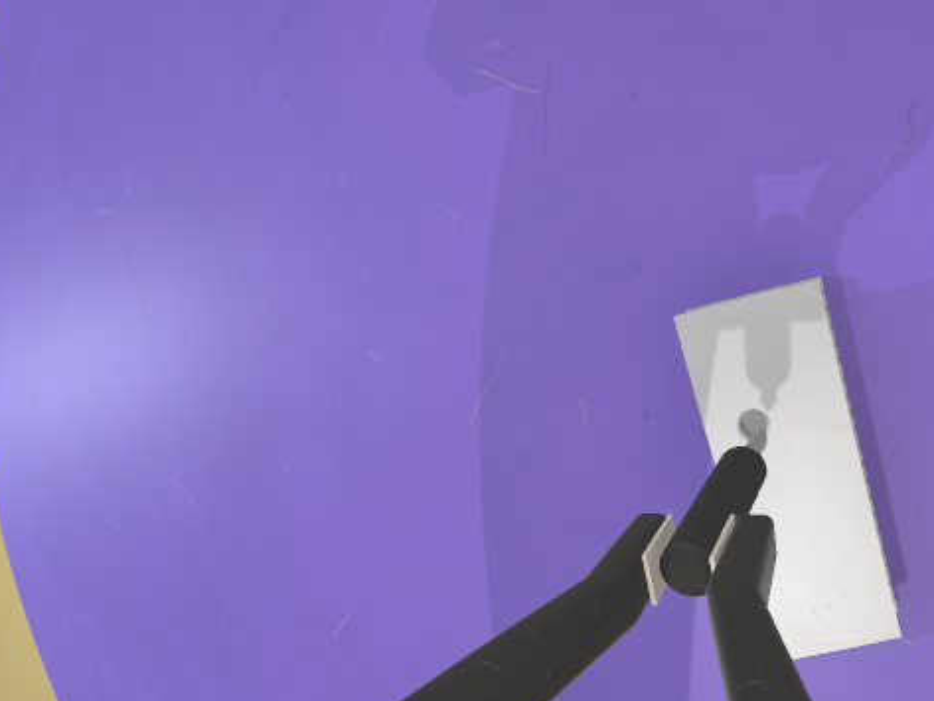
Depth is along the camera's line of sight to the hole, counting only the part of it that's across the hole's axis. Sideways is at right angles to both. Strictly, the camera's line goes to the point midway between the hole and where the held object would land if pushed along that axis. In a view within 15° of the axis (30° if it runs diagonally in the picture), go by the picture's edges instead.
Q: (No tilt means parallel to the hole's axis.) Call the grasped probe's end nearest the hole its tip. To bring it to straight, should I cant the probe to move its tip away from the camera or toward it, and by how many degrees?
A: Tip away from the camera, 8°

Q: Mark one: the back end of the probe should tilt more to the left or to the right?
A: right

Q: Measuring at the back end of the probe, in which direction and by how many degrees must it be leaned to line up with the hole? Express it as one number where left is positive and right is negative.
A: -3°

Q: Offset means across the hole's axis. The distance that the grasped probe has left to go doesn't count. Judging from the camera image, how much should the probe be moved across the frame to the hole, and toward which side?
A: 3.1 mm toward the left

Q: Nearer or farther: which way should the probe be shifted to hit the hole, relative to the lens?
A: Farther
